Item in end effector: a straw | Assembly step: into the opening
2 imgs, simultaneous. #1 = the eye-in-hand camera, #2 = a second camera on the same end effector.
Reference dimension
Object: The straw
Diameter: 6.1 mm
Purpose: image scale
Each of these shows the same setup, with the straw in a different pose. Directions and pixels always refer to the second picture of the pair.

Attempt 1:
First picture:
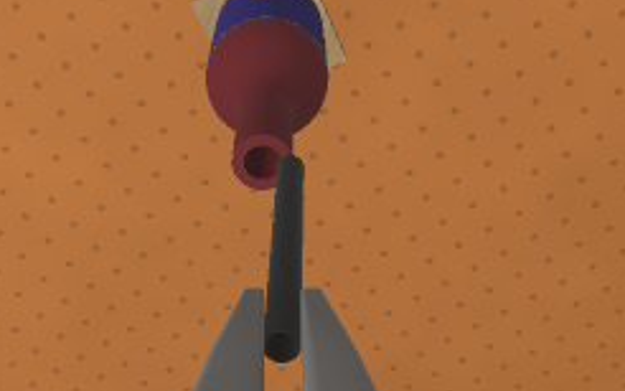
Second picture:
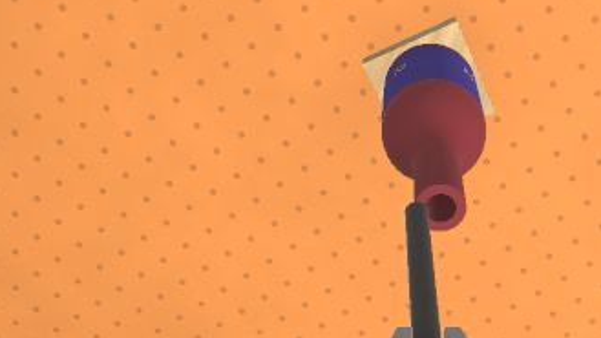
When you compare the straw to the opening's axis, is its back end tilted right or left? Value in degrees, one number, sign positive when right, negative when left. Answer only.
1

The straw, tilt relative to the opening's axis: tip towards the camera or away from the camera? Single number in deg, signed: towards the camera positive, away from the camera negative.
2

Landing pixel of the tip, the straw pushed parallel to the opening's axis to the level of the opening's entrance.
(416, 208)

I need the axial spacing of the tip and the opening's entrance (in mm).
2.2

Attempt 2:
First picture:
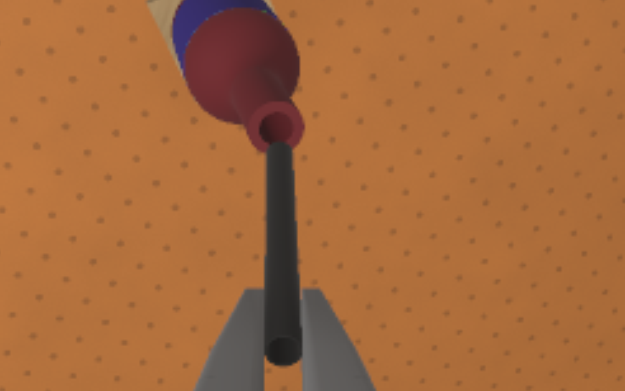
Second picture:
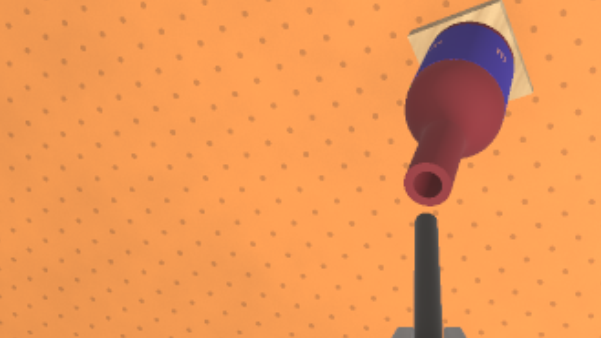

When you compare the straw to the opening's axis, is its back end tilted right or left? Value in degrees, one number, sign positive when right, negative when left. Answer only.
8

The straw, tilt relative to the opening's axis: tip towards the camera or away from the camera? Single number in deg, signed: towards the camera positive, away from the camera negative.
-7

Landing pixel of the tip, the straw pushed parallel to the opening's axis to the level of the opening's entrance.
(437, 188)

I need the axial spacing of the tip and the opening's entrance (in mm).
19.7

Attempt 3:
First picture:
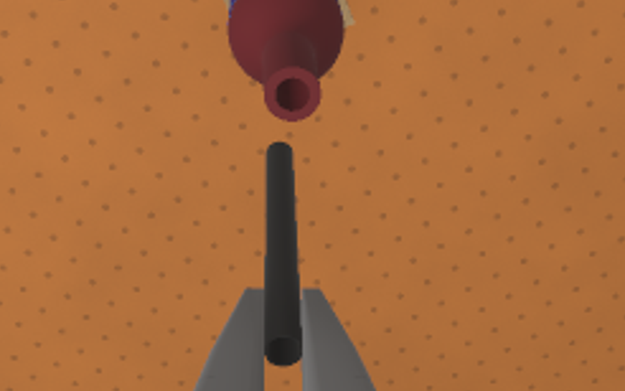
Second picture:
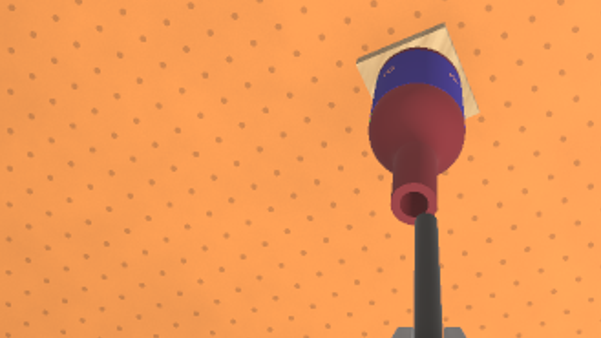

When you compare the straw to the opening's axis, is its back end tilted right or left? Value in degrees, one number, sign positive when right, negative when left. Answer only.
1

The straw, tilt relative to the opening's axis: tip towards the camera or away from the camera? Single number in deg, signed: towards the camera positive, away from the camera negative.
-2

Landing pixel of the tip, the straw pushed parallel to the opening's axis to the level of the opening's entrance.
(426, 185)

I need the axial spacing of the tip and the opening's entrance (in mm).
22.6

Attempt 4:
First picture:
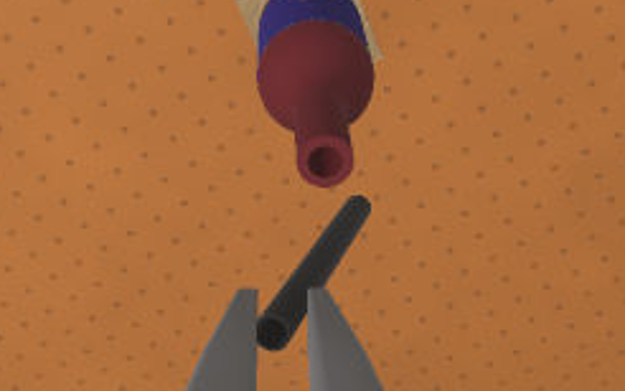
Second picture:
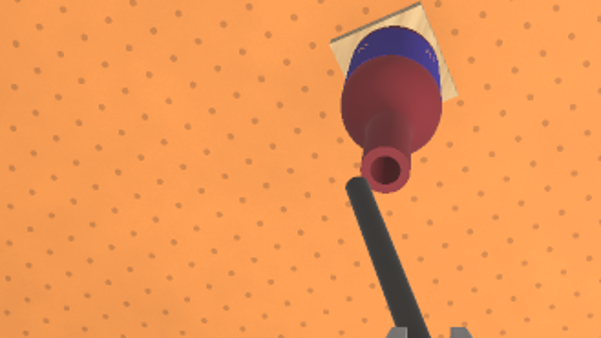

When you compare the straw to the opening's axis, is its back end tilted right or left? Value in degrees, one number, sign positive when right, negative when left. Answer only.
17

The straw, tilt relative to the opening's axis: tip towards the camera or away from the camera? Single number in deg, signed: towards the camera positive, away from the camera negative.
10

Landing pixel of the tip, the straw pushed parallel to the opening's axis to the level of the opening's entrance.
(361, 160)

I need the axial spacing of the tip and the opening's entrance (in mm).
17.9

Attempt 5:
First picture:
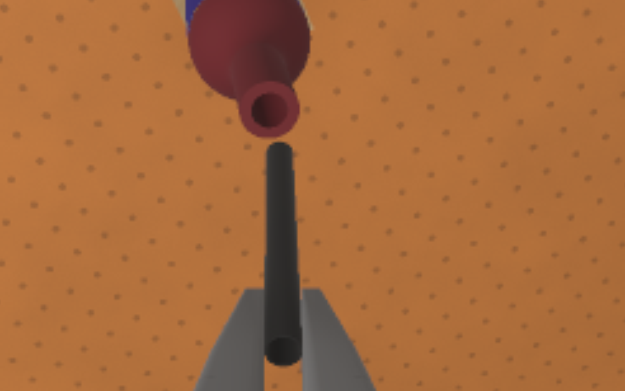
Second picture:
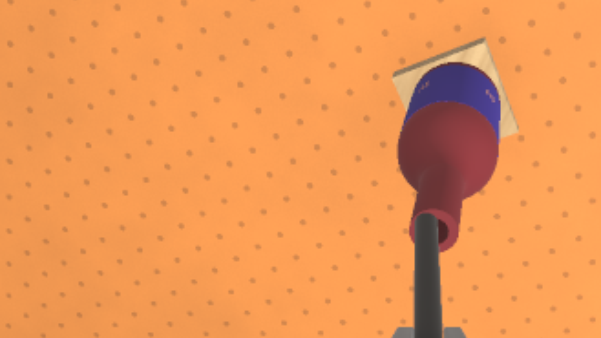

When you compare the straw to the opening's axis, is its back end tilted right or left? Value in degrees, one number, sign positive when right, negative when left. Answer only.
5

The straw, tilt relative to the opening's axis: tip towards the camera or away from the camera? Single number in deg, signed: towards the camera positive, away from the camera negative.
-3

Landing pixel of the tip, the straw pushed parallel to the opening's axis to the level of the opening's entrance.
(429, 208)

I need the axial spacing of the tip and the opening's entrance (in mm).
8.6
